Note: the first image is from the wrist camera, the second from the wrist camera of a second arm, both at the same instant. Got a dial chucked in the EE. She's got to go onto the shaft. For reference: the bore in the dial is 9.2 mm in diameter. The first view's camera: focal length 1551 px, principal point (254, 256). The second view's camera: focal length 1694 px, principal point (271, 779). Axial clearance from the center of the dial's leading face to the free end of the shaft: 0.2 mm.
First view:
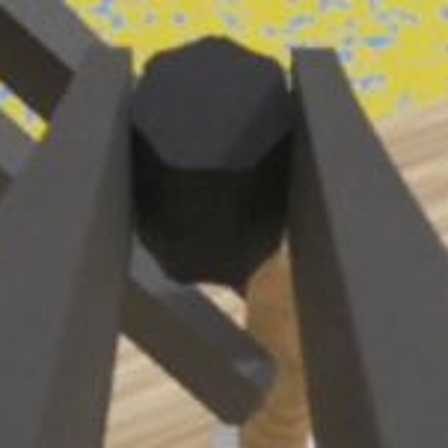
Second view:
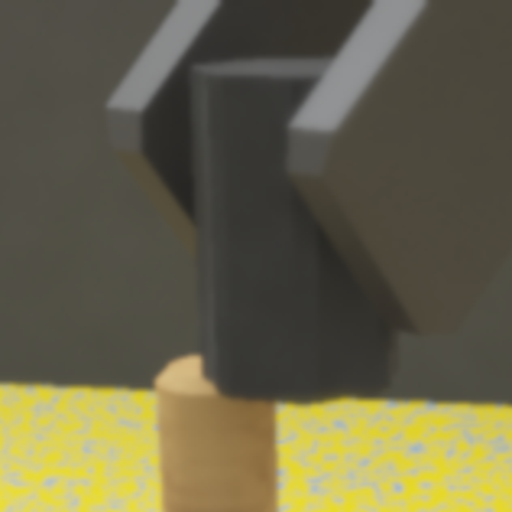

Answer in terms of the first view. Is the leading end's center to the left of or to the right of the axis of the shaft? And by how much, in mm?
left, 8.2 mm

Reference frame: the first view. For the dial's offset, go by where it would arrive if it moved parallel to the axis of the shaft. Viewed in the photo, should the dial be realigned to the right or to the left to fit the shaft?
Right

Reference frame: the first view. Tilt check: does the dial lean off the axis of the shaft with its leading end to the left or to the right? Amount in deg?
0°

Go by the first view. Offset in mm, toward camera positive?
1.0 mm

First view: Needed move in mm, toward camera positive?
-1.0 mm
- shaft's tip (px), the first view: (298, 224)
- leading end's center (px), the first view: (210, 226)
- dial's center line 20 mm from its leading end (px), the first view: (212, 103)
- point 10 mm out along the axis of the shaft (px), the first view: (305, 167)
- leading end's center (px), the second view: (300, 380)
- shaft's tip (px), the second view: (216, 365)
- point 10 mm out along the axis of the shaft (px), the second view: (212, 222)
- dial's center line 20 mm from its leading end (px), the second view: (297, 70)
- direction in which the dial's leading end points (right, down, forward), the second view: [0.02, 0.89, 0.46]
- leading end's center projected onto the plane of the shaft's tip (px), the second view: (300, 383)
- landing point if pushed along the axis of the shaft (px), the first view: (210, 227)

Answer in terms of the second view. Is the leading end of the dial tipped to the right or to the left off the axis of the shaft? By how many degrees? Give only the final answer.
0°
